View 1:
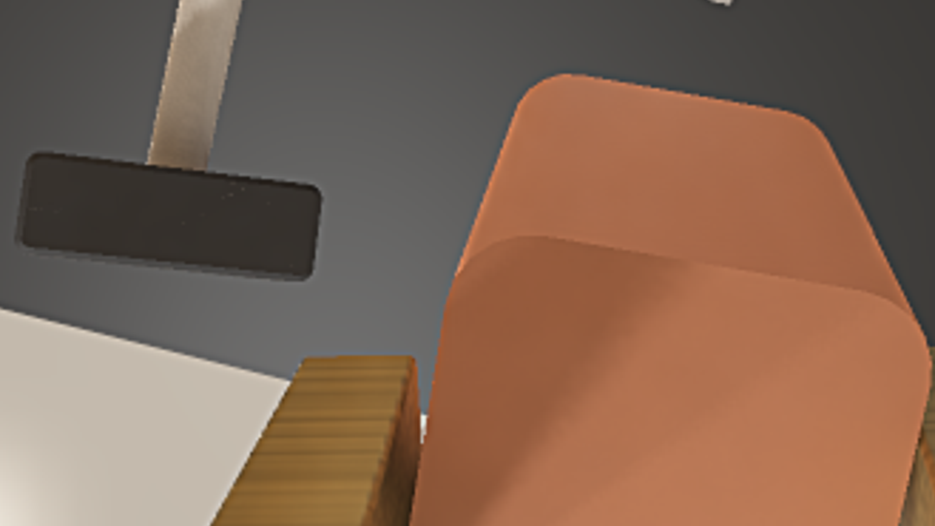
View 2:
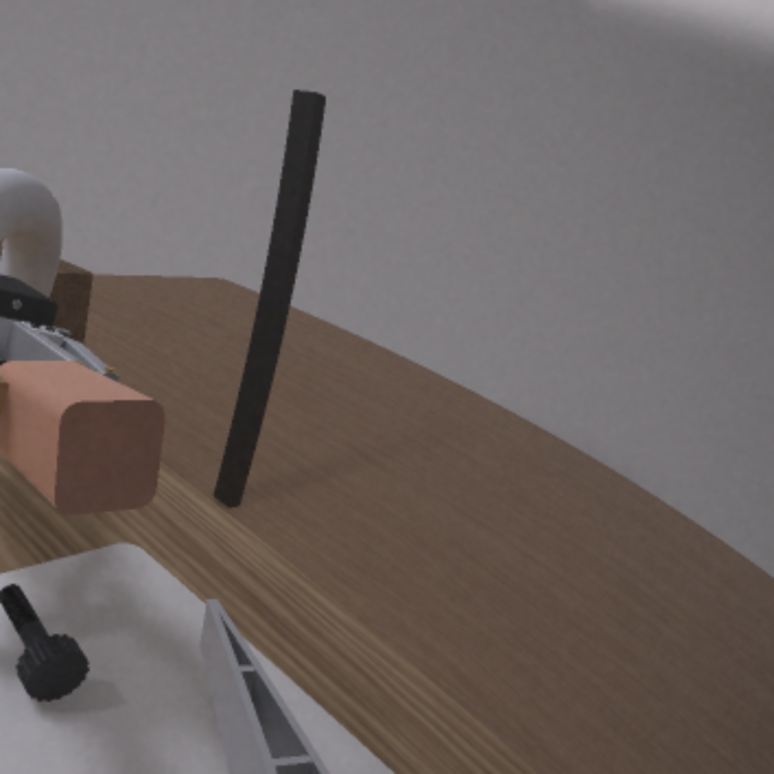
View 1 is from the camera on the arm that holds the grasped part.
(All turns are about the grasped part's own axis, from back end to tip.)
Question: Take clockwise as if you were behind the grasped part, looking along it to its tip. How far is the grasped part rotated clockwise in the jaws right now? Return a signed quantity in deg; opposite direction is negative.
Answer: 11
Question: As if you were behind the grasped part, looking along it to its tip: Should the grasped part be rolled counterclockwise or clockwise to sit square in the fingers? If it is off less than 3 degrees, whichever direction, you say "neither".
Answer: Counterclockwise
